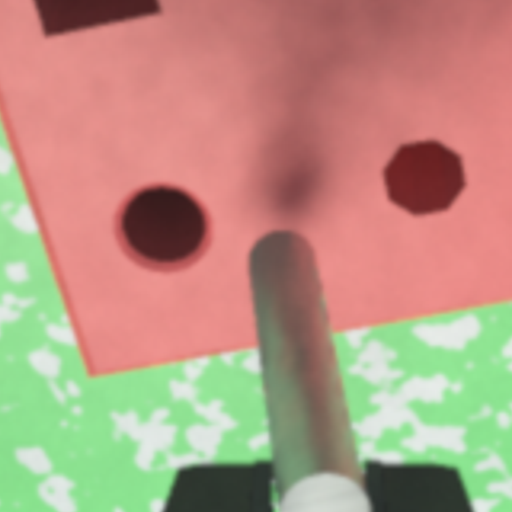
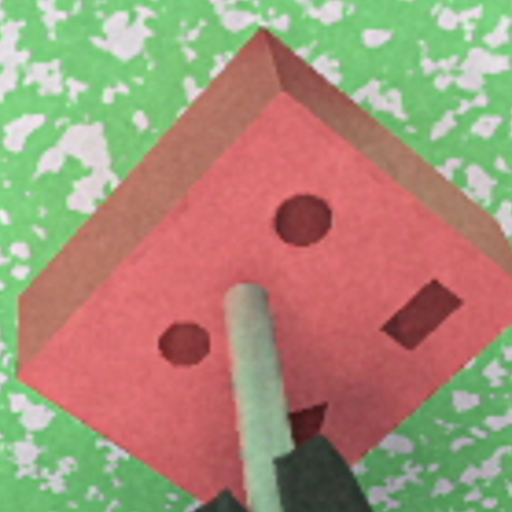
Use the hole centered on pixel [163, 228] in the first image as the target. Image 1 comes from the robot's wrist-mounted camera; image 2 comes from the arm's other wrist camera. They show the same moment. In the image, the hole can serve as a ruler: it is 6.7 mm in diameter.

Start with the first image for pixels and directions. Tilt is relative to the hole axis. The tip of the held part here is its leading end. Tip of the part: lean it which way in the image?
Right
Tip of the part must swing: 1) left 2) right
2
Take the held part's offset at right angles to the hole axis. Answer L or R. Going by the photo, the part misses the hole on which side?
R
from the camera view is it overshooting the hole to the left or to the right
to the right
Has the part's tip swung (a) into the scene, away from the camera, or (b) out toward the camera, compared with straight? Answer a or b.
a
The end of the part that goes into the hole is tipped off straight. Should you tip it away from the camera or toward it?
toward
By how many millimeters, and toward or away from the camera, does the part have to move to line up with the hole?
2 mm away from the camera.
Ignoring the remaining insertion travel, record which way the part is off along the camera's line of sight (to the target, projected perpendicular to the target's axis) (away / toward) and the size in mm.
Toward, 2 mm
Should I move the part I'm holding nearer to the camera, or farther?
I should move it farther.
